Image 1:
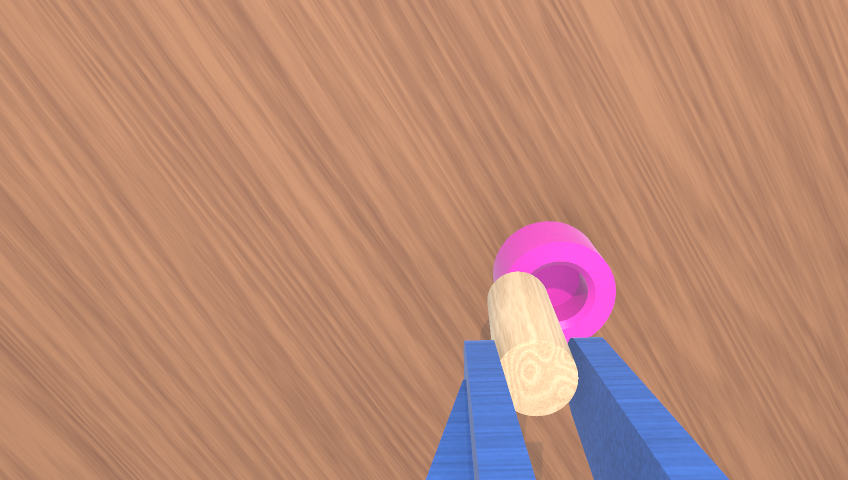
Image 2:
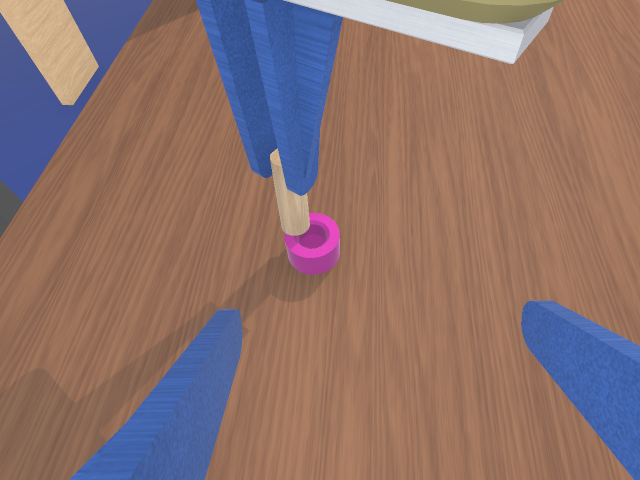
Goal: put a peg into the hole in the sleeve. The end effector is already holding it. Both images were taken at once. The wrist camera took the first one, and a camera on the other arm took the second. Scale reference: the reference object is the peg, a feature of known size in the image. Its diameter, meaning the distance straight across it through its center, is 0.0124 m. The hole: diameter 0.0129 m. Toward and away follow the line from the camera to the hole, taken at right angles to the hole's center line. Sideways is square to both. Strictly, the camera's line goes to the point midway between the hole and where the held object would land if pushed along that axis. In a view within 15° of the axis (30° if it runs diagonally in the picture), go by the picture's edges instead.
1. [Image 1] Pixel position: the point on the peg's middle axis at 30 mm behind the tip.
(532, 360)

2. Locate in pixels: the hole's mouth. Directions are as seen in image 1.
(558, 296)

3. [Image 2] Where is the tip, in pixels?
(295, 225)

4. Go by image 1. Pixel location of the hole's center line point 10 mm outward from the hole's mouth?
(568, 317)

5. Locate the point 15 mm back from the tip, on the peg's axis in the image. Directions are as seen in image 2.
(292, 199)

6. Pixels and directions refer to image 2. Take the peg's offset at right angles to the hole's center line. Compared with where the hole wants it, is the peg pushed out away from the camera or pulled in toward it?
Pushed out

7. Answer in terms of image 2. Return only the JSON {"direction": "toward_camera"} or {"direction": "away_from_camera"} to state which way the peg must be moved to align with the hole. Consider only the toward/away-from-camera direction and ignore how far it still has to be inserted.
{"direction": "toward_camera"}

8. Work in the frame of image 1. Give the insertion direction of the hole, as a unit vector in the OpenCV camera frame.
[-0.01, -0.33, 0.95]

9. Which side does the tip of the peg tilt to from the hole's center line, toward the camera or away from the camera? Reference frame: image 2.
Toward

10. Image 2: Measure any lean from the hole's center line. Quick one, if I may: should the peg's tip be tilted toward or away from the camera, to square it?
Away

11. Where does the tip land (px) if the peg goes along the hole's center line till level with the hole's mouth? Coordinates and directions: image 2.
(295, 226)

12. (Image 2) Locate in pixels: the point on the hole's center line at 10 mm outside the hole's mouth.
(310, 220)

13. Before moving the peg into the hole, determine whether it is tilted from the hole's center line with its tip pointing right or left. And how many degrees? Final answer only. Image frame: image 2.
Left, 1°

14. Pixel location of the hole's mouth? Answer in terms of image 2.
(311, 234)

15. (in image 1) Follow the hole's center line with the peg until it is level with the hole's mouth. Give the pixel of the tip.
(516, 298)

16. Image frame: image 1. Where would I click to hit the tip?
(517, 300)

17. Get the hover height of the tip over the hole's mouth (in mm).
1 mm
